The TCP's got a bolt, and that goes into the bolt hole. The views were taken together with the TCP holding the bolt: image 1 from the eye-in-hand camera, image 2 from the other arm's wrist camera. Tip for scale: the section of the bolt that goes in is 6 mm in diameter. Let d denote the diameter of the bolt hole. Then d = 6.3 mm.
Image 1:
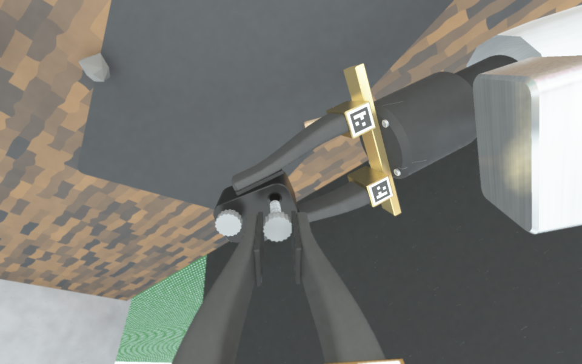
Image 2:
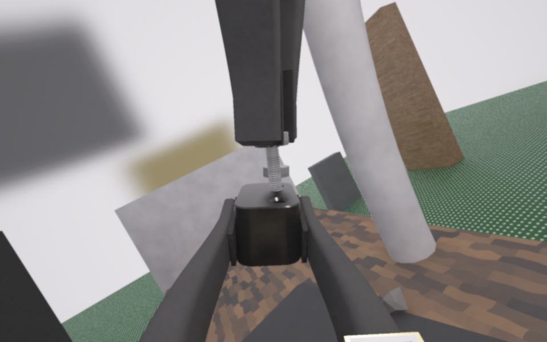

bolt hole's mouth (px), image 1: [274, 198]
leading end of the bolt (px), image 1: [274, 204]
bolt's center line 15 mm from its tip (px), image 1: [276, 219]
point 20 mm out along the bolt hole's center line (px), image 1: [274, 216]
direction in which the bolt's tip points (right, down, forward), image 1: [-0.12, -0.42, 0.90]
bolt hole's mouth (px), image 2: [279, 200]
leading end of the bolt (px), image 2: [275, 189]
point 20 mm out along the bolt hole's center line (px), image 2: [278, 154]
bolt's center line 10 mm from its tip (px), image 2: [273, 167]
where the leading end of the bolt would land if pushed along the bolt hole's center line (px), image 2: [276, 199]
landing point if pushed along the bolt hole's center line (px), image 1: [274, 201]
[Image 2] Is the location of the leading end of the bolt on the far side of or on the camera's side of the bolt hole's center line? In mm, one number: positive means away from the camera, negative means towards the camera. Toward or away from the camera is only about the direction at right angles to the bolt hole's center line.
0.4
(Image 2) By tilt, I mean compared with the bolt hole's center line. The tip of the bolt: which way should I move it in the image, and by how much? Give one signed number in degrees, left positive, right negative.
3.4°
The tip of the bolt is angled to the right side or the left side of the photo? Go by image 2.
It is angled to the right side.
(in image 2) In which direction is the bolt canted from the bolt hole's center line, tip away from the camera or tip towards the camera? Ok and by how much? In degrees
2.5° away
